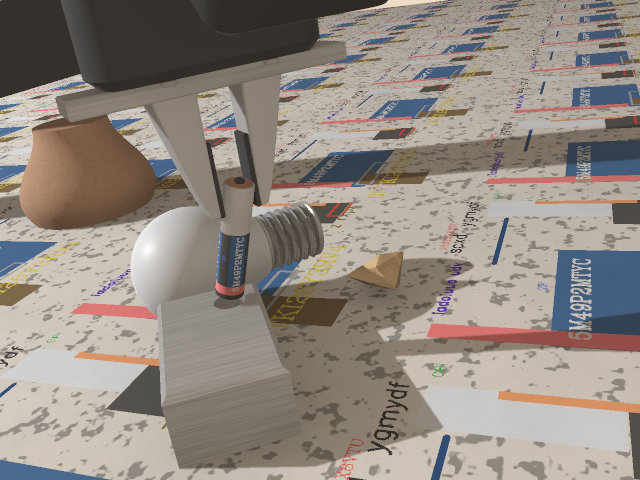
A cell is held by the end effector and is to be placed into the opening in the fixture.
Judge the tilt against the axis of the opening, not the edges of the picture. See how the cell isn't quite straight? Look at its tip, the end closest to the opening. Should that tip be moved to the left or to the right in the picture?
Right
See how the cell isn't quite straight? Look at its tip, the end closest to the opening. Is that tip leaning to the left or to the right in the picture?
Left
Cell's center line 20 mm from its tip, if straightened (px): (218, 243)
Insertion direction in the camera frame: [0.14, 0.91, 0.38]
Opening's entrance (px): (229, 301)
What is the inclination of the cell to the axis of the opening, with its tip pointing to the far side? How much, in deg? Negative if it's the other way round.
7
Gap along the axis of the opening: 3.2 mm
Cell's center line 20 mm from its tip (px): (233, 245)
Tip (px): (229, 293)
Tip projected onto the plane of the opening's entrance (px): (231, 300)
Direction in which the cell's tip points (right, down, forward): [-0.14, 0.89, 0.44]
